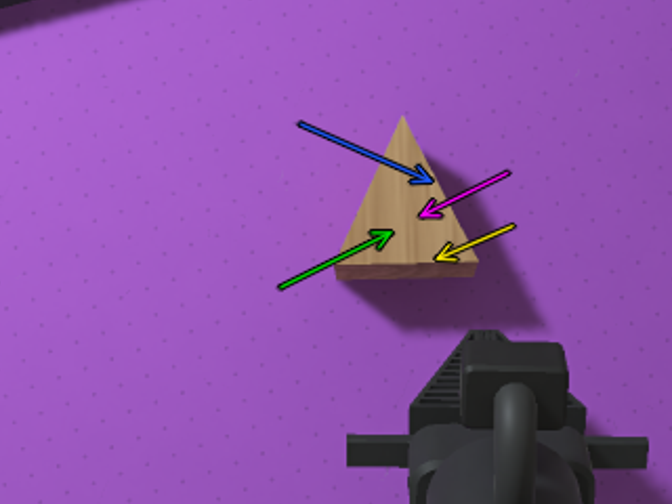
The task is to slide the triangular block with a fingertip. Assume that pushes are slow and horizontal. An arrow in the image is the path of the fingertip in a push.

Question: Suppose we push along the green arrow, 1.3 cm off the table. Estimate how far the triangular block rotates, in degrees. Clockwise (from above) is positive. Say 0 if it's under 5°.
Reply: -14
